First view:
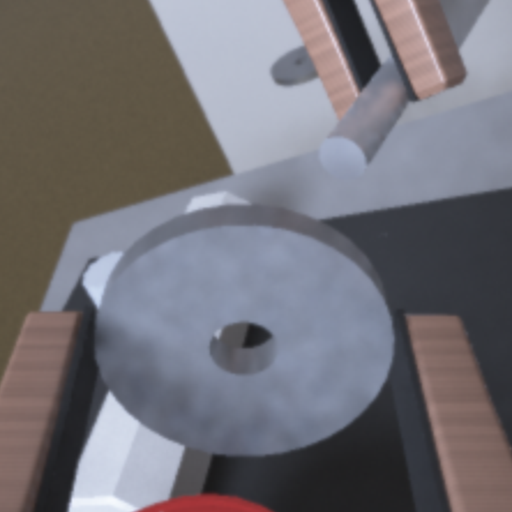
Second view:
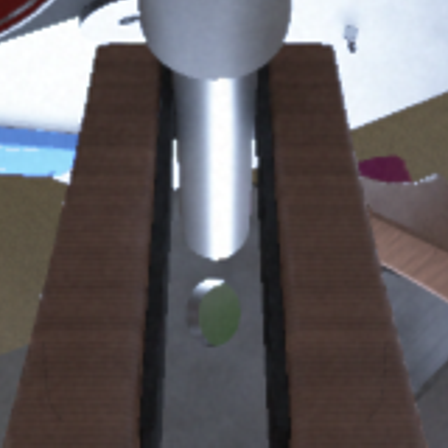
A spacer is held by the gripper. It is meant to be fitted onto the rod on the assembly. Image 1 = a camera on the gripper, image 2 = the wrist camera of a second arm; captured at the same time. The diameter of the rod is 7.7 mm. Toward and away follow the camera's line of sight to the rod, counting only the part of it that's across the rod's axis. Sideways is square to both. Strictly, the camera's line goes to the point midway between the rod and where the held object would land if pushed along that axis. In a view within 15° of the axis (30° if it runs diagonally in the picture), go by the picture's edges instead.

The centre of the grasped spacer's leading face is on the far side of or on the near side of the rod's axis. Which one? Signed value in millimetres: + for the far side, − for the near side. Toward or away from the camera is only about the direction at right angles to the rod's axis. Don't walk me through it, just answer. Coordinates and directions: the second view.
2
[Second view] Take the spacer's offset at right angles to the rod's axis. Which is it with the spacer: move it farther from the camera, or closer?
Move it closer to the camera, 2 mm.
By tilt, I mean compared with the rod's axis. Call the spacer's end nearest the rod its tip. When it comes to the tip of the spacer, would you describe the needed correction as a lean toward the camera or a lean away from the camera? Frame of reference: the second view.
Away
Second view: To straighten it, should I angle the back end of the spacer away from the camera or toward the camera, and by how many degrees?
Toward the camera, 14.1 degrees
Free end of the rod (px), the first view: (342, 158)
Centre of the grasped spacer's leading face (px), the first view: (243, 323)
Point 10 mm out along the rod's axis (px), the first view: (317, 193)
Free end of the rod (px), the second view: (214, 222)
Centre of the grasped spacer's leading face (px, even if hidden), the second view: (212, 312)
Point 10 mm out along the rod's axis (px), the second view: (214, 256)
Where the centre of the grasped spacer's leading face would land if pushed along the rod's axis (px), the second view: (212, 202)
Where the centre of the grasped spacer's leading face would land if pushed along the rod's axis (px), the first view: (348, 170)
